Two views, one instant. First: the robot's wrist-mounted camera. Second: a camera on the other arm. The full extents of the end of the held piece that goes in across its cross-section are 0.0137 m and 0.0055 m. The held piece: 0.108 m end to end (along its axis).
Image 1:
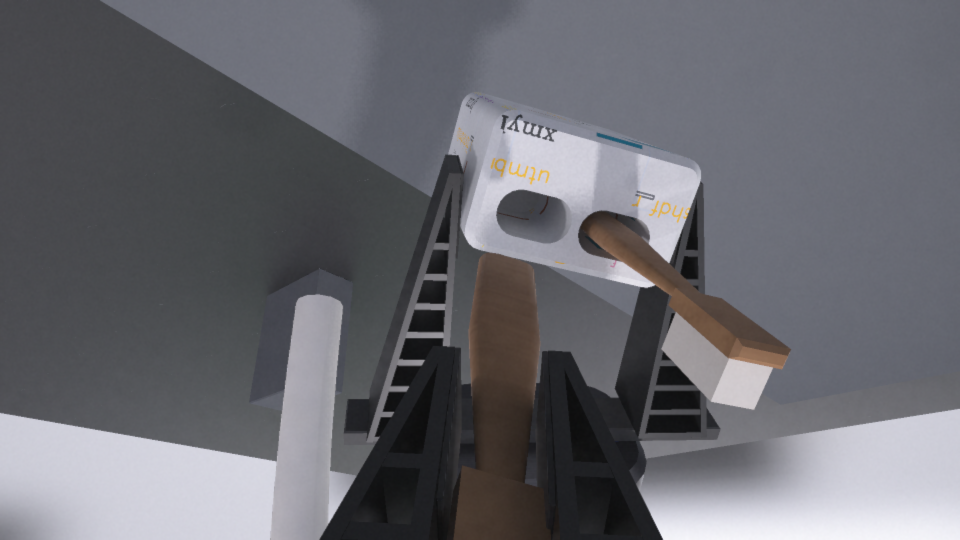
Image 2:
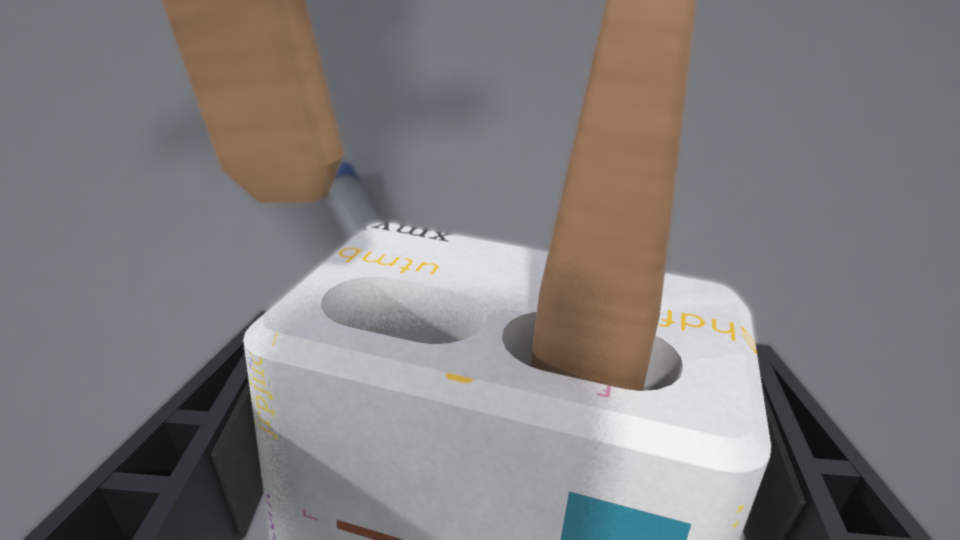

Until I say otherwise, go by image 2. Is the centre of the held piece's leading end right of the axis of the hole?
no
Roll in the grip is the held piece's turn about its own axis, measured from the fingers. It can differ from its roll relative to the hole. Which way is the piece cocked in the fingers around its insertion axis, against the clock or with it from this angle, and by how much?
With the clock, 16°
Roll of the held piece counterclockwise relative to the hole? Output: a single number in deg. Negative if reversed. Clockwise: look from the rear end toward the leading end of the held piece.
-1
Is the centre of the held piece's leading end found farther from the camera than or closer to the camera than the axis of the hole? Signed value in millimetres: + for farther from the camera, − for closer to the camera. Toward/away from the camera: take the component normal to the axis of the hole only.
-4
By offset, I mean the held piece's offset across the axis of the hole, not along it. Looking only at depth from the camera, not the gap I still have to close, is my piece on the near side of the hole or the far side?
It's on the near side.
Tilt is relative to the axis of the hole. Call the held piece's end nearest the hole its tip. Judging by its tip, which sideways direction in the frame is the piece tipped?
Right
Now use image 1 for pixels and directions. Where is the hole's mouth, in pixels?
x=534, y=217
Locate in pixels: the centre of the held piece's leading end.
x=506, y=262
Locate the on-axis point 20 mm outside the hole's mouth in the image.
x=553, y=237
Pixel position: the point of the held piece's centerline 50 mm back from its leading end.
x=503, y=361
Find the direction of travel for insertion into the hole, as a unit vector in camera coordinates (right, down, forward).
[-0.15, -0.33, 0.93]
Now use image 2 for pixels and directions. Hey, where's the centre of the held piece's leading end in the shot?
x=292, y=196
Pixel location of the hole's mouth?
x=403, y=307
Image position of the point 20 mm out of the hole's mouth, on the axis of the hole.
x=404, y=154
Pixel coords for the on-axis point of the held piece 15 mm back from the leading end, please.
x=247, y=47
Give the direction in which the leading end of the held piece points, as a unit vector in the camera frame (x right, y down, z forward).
[0.14, 0.87, 0.48]
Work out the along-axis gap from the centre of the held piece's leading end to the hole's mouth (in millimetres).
17 mm
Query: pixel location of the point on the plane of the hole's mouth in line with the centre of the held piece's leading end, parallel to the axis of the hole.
x=303, y=332
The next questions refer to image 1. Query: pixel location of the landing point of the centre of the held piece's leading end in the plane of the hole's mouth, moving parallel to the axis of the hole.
x=494, y=242
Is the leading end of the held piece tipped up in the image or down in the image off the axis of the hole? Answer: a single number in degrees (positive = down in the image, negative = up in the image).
-1
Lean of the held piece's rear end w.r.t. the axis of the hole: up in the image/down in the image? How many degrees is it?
down, 1°
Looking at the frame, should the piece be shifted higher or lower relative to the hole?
Higher
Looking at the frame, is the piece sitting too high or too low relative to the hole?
Too low
